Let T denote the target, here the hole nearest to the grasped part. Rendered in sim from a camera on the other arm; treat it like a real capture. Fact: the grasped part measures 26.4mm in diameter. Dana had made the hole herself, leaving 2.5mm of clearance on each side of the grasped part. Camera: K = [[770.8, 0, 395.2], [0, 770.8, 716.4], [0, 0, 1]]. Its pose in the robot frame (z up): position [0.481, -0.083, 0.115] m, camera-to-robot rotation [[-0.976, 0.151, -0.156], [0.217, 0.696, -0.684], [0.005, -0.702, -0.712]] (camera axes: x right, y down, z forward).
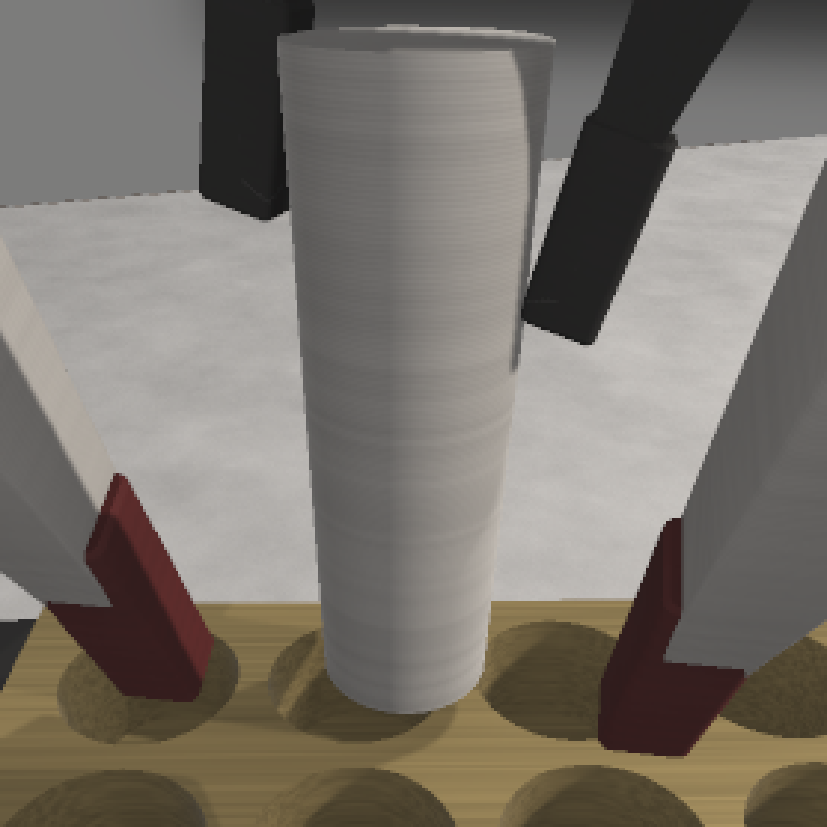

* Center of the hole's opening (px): (357, 677)
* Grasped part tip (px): (404, 657)
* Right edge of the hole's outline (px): (445, 676)
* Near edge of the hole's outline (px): (355, 742)
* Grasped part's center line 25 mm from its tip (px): (407, 525)
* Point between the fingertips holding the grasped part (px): (401, 263)
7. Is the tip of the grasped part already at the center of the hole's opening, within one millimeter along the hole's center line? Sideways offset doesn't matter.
No
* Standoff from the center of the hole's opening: 7.9 mm
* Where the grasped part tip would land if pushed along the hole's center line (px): (404, 692)
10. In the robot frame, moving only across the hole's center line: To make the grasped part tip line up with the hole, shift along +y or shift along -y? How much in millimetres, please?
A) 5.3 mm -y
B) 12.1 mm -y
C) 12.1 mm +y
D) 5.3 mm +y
A
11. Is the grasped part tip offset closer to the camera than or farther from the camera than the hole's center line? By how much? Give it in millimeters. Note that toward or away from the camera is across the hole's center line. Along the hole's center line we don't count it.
3.8 mm closer
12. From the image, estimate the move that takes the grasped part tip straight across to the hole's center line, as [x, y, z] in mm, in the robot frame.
[7.3, -5.3, 0.0]
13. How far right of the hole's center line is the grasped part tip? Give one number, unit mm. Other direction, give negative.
8.2
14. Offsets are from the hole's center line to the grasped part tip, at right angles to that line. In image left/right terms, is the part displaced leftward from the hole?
No
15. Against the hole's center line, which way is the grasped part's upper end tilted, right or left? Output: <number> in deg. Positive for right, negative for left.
0
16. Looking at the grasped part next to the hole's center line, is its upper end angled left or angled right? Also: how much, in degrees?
0 degrees
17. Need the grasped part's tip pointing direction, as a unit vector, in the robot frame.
[0.00, 0.00, -1.00]
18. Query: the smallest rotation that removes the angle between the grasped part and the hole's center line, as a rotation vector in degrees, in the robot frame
[0, 0, 0]
